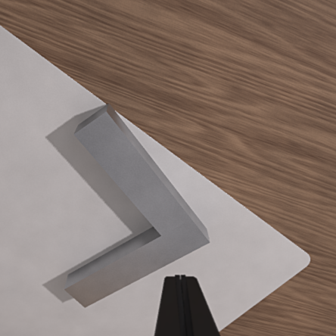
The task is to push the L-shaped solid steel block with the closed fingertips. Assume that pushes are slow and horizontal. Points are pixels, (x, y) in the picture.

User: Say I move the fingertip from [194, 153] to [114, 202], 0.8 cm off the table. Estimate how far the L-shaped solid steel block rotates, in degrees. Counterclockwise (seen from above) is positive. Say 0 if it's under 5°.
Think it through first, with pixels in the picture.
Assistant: In the picture, it goes mostly left.
The center of mass is at [135, 224].
The push's line passes above the center of mass.
Pushing left, above the center of mass, turns it counterclockwise.
Answer: 23
